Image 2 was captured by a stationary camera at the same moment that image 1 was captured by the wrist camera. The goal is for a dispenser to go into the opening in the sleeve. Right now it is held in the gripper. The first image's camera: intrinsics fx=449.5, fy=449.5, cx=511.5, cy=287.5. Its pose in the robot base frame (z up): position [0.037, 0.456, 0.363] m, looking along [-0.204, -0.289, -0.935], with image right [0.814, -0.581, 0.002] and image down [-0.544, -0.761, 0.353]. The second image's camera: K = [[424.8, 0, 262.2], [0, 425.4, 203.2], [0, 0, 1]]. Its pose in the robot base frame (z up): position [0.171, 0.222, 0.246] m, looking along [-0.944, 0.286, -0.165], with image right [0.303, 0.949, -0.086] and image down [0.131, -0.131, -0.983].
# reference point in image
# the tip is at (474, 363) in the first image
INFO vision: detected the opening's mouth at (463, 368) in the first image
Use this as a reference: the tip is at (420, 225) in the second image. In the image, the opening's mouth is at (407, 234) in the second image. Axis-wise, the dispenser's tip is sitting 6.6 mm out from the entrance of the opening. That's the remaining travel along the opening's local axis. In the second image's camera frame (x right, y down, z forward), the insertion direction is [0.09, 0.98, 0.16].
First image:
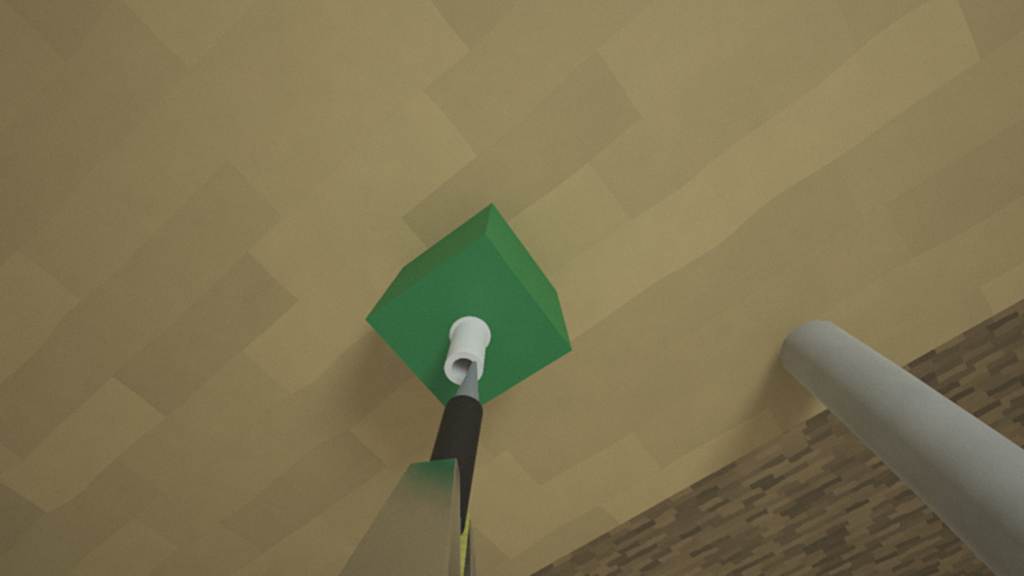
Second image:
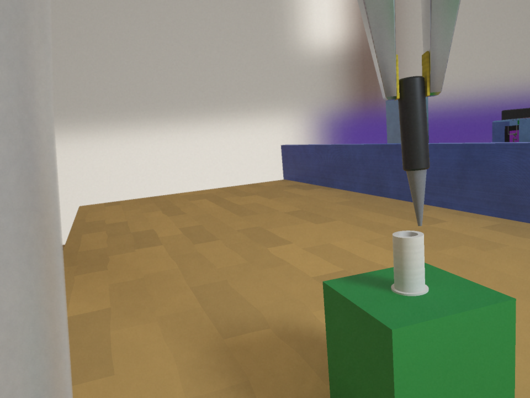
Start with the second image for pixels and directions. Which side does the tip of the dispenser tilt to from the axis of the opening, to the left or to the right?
right
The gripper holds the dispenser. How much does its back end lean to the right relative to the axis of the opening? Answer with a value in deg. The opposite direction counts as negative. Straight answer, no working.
-2
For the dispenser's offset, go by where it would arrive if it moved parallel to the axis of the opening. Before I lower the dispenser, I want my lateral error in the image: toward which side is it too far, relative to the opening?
The right.
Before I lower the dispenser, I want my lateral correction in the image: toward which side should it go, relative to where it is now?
The left.
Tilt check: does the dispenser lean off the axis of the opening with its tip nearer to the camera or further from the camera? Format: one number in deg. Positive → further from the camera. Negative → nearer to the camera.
-3
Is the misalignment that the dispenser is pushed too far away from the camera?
No
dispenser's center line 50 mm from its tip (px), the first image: (457, 439)
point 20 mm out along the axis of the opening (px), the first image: (459, 392)
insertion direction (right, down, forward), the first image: [0.00, -0.35, 0.94]
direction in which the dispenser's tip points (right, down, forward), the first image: [0.04, -0.39, 0.92]
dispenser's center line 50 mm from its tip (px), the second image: (414, 140)
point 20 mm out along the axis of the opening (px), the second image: (406, 202)
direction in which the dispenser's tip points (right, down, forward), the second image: [0.11, 0.99, 0.11]
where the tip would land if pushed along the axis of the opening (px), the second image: (420, 236)
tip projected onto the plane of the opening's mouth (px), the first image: (475, 355)
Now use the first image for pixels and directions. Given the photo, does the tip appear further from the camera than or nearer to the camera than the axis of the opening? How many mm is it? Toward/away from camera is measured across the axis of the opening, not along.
nearer, 7.8 mm
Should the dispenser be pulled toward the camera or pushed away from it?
pushed
